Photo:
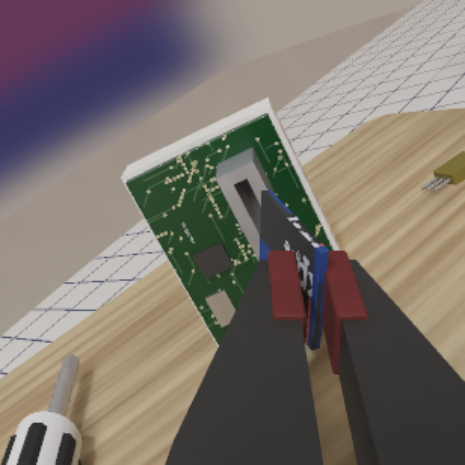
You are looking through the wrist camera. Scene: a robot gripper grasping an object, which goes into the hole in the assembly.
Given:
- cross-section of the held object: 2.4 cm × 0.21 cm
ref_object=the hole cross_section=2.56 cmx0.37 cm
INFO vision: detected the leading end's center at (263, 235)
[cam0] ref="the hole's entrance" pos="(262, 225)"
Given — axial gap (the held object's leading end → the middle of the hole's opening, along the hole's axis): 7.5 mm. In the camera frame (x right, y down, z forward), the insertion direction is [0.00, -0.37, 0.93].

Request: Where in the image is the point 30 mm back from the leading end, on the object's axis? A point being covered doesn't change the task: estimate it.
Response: (316, 298)

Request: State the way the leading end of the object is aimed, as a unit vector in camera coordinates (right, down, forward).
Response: [-0.34, -0.44, 0.83]

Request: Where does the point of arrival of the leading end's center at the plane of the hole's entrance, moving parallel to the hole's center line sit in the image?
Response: (262, 224)

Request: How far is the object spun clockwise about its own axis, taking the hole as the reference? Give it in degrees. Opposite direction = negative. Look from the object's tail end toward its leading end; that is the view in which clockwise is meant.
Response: 26

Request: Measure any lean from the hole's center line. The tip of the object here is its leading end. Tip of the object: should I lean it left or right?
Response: Right.

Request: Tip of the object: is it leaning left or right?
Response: Left.

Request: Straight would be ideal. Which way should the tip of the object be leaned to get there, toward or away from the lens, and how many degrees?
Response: Away from the lens, 8°
